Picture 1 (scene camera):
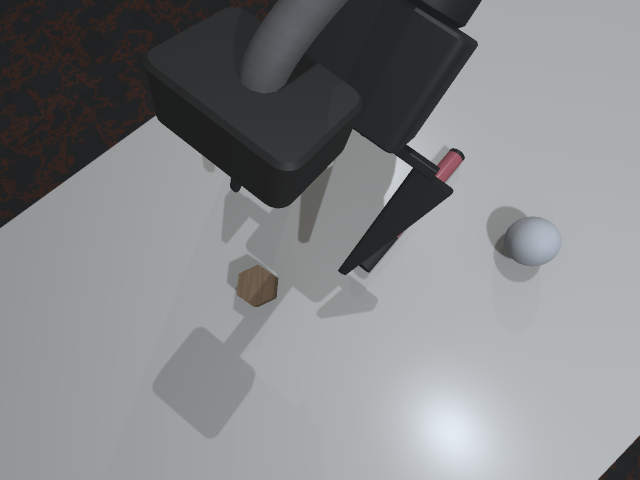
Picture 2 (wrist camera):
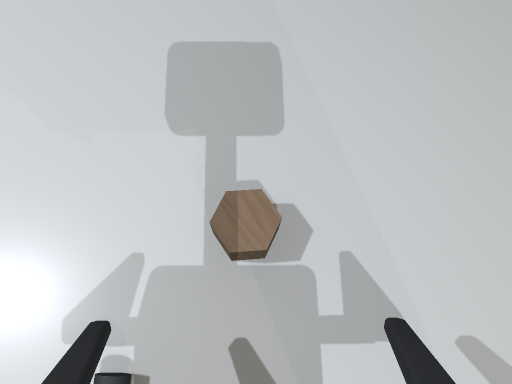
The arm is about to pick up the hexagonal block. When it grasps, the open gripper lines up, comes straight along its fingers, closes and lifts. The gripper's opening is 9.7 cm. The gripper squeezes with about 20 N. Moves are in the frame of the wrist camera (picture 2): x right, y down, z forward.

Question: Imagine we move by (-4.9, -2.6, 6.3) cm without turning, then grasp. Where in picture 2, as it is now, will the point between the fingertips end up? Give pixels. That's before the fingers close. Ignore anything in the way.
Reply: (155, 233)

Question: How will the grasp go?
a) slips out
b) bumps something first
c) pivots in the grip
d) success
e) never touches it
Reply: b

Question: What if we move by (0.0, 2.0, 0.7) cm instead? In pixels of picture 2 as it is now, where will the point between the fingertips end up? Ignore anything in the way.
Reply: (248, 373)

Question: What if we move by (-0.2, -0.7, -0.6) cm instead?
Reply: (243, 309)

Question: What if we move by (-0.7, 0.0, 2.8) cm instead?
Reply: (232, 303)
